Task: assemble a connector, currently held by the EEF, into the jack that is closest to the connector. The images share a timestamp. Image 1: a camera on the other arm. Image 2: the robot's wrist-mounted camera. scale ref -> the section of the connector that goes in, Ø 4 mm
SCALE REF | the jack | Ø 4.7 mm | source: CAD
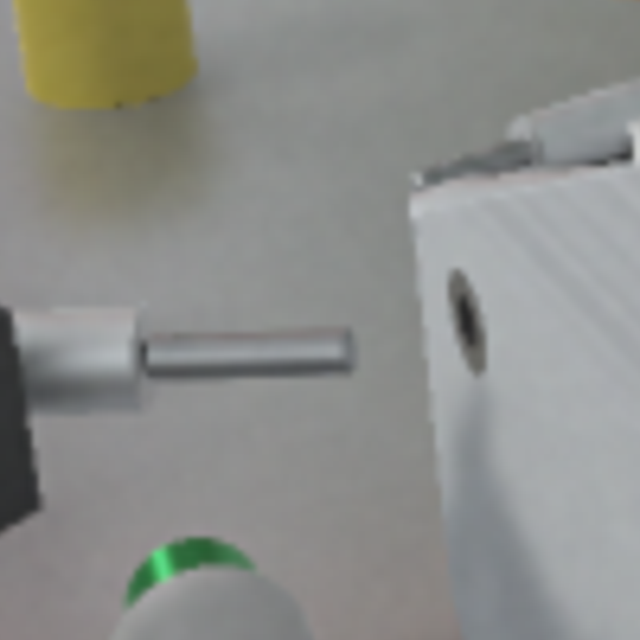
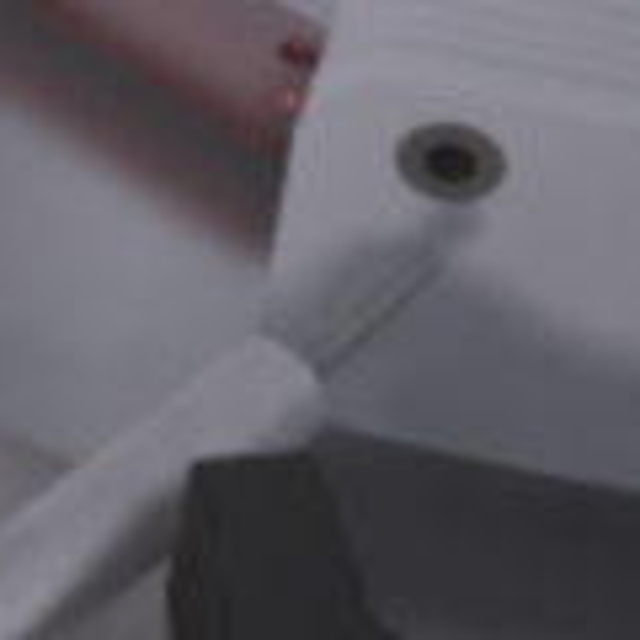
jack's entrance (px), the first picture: (467, 322)
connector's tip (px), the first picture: (354, 351)
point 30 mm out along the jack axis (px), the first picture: (126, 401)
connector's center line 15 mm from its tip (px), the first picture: (179, 357)
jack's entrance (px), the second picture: (450, 163)
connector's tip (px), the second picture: (427, 252)
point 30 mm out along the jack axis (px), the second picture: (371, 444)
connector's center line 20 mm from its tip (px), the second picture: (260, 400)
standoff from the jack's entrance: 10.2 mm
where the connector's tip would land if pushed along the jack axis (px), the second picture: (450, 165)
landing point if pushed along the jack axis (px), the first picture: (468, 325)
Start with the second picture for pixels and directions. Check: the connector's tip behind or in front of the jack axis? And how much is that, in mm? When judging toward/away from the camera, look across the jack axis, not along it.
0.3 mm behind
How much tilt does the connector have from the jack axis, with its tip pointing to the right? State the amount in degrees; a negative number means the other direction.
26
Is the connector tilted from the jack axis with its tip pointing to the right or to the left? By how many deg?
26 degrees right
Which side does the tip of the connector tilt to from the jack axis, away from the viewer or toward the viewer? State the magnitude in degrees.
0 degrees
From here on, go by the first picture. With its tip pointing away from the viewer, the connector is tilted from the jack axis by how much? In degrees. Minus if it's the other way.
-24
